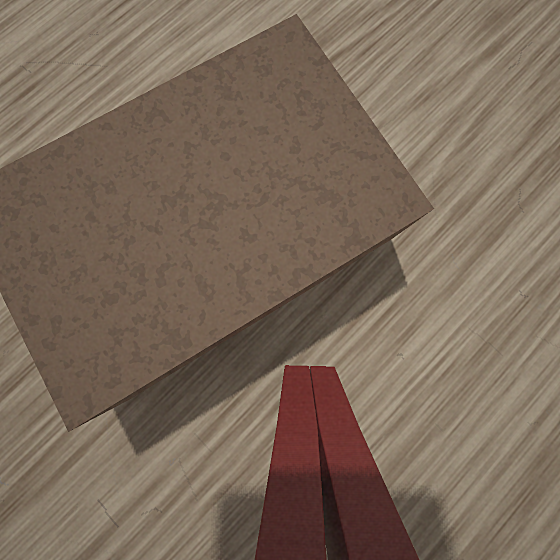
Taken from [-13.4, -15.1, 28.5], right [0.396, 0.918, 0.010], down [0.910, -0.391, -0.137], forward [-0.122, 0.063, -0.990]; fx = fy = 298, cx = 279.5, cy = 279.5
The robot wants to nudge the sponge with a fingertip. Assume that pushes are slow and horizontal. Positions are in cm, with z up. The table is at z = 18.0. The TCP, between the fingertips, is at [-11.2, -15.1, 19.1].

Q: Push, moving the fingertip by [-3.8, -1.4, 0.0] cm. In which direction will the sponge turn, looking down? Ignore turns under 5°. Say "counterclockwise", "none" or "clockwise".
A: clockwise

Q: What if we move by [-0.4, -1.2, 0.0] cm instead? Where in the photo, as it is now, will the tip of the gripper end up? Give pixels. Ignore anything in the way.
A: [265, 391]

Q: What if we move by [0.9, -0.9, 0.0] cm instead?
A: [291, 427]

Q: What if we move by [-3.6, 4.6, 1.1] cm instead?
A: [405, 212]
